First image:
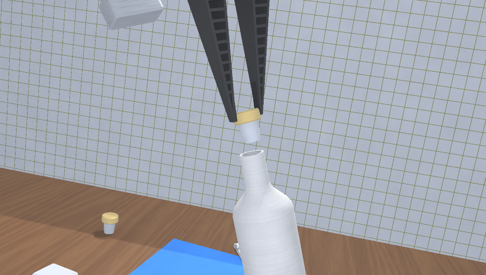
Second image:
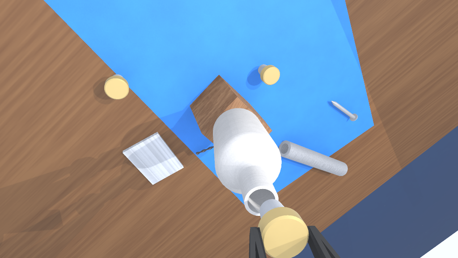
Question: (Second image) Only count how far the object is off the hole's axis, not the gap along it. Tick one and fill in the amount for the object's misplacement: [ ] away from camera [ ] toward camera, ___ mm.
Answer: Away from camera, 1 mm
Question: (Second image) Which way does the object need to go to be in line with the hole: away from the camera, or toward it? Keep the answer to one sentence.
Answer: It needs to go toward the camera.
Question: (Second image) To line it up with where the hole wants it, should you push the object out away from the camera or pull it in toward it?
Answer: Pull in
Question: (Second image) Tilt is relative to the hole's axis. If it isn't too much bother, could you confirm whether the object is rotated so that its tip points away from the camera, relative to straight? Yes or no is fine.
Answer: Yes
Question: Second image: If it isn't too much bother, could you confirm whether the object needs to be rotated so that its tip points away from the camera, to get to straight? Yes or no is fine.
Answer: No
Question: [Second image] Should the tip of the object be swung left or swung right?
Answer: It should be swung right.
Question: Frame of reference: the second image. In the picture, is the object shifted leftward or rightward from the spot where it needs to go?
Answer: It's shifted rightward.
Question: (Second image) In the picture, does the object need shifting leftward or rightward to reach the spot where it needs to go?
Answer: It needs shifting leftward.
